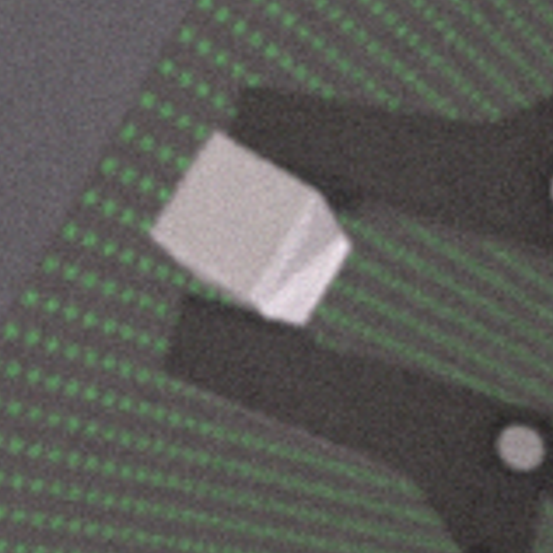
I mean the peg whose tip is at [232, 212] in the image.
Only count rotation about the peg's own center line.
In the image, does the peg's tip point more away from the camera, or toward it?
toward

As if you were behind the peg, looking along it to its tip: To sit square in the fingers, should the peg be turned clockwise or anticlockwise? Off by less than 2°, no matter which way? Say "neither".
clockwise
